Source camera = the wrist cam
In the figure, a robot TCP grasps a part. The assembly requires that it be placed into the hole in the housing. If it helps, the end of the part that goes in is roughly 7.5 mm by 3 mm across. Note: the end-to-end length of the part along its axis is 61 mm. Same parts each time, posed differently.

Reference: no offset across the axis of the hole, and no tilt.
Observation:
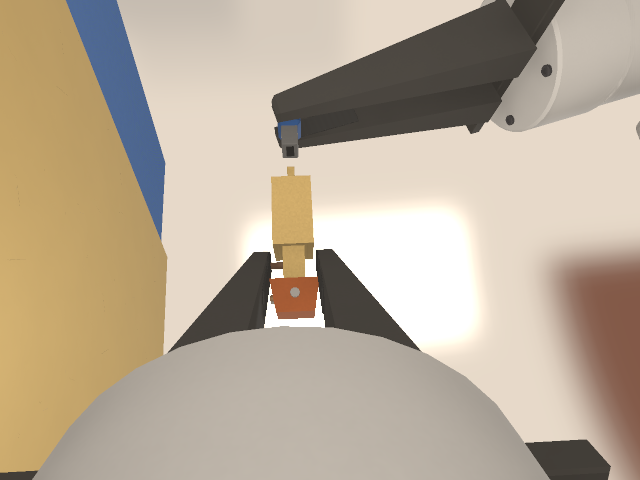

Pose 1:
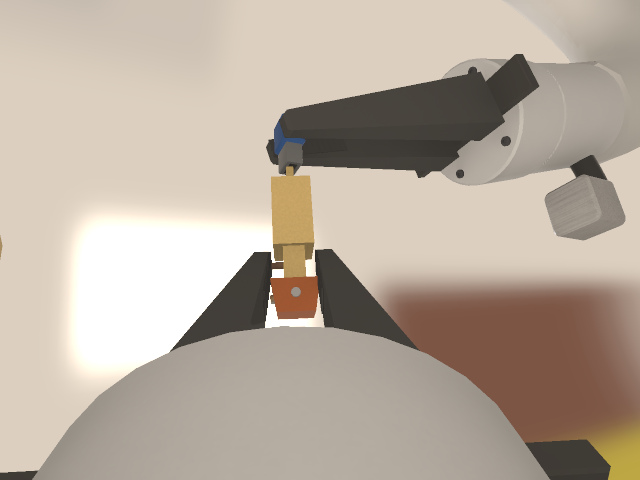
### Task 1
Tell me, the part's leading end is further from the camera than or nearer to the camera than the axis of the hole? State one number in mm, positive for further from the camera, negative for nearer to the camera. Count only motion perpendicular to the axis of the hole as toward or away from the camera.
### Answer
1.5
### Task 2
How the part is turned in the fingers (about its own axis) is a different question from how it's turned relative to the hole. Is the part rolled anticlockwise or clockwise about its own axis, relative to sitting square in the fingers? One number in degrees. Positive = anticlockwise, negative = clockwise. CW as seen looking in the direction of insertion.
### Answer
-2
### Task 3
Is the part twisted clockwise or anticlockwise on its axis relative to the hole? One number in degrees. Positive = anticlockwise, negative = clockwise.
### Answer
19
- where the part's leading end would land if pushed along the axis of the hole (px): (289, 170)

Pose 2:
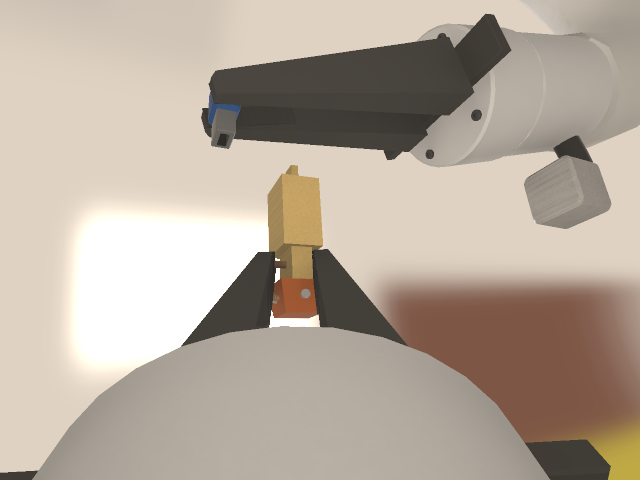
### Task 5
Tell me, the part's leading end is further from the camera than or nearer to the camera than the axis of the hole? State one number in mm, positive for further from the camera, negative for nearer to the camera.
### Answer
20.0
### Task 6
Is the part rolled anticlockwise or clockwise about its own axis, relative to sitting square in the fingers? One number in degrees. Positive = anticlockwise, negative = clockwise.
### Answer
-20
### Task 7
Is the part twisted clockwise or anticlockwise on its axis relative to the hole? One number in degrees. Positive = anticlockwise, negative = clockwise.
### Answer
1
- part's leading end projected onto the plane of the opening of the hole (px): (291, 168)

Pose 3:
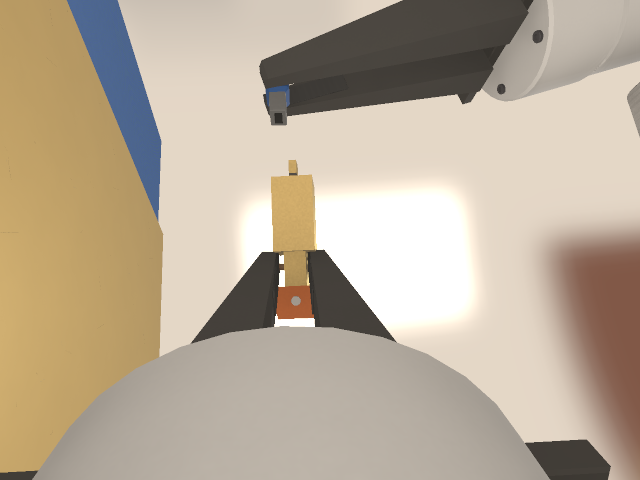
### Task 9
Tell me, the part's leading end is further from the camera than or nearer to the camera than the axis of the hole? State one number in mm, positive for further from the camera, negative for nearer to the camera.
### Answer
-4.7
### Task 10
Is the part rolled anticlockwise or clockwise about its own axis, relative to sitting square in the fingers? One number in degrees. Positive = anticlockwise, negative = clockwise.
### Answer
5
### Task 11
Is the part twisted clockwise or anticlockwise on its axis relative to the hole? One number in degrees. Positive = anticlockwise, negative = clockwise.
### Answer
5
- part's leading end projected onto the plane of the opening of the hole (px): (291, 111)

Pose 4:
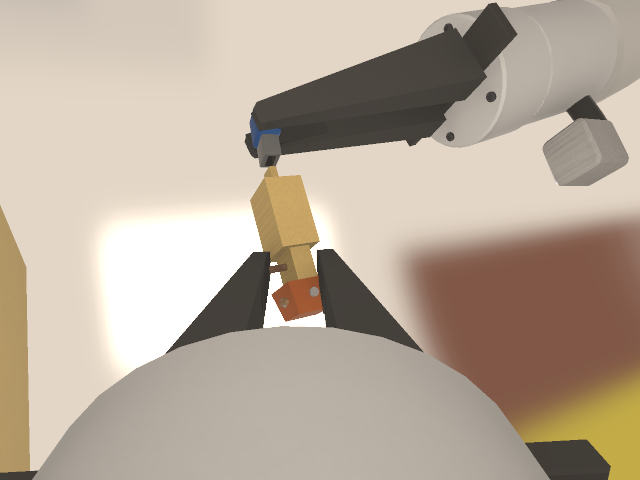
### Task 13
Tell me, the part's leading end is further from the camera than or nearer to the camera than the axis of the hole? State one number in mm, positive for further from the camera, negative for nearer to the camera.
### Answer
1.1
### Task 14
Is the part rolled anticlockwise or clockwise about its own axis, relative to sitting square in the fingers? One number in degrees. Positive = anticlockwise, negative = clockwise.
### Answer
-23
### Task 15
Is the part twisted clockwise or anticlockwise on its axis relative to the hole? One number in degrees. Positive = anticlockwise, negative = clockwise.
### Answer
-6
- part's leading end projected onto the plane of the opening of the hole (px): (268, 162)

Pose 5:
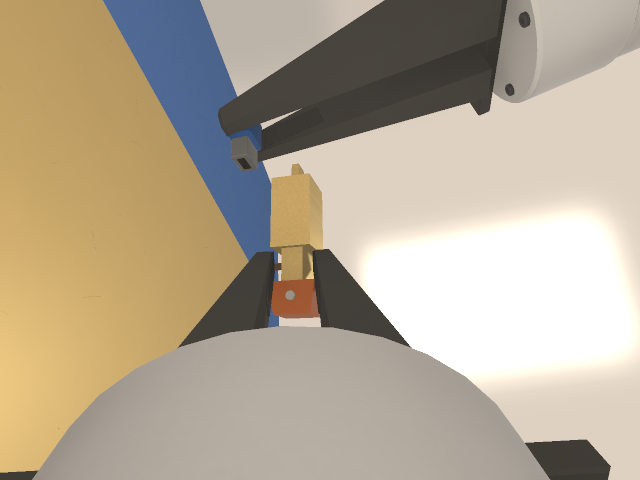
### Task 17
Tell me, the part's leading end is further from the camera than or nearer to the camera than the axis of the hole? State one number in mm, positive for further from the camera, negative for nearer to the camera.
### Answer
0.8
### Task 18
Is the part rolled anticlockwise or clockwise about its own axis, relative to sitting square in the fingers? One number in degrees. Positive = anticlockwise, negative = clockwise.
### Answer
16
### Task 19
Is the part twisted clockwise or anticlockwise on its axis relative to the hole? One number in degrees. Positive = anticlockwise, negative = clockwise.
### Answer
0
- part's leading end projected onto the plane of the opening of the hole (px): (297, 166)
